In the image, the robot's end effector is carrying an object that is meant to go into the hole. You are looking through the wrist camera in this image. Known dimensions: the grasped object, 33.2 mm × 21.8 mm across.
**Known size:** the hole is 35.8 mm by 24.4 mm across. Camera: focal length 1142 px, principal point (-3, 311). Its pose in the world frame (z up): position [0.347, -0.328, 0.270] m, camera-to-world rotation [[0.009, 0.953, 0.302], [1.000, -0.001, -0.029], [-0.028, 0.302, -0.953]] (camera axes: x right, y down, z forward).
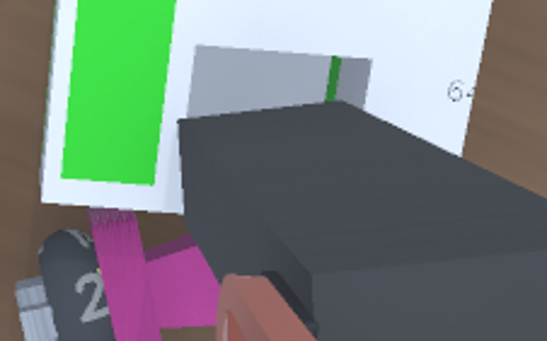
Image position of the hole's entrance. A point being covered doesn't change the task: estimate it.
(274, 112)
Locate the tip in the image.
(261, 162)
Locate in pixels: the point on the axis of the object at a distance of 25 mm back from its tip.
(288, 186)
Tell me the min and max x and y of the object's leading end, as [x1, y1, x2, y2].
[177, 100, 345, 223]
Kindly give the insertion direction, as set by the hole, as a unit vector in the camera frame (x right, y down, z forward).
[0.03, -0.30, 0.95]
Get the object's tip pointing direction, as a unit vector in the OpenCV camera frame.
[0.03, -0.30, 0.95]
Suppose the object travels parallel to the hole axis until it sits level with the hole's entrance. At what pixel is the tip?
(259, 160)
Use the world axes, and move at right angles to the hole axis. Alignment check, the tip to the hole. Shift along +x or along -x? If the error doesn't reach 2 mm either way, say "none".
-x
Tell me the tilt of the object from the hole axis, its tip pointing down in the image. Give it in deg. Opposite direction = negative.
0
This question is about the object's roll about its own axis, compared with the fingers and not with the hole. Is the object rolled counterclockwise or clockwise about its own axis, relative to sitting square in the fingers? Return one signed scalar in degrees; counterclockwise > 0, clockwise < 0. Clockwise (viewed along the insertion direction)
11
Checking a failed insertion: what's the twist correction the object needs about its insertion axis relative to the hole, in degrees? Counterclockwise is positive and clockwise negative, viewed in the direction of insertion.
-11°
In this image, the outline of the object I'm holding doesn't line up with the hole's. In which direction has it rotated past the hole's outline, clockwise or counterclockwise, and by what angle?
Counterclockwise, 11°.
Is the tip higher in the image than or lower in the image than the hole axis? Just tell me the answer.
lower
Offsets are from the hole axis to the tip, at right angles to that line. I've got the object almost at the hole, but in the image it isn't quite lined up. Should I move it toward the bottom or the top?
top
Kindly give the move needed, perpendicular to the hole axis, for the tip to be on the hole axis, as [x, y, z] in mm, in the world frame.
[-9.9, 2.6, 0.0]
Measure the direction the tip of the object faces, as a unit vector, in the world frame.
[0.00, 0.00, -1.00]
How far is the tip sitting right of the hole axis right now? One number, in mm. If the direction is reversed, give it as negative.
-2.5
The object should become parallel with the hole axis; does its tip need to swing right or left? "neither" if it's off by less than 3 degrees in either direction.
neither
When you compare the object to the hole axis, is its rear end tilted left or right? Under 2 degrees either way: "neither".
neither
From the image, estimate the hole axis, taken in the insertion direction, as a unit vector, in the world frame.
[0.00, 0.00, -1.00]
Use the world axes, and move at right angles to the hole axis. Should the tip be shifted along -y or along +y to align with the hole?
+y
